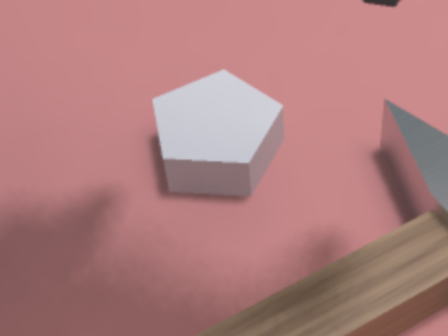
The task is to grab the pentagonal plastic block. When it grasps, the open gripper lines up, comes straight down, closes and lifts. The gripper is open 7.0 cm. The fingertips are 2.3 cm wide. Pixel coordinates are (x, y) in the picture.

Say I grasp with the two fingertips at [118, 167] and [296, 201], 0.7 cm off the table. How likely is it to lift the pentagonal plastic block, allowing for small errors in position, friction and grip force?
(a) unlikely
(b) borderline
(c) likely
c
